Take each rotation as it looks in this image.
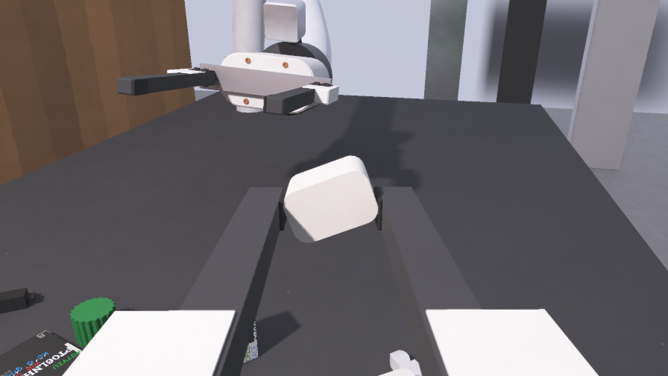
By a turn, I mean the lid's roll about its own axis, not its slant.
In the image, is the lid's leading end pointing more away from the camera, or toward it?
Away
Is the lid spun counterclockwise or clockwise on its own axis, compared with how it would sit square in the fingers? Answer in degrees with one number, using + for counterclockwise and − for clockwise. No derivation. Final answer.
20
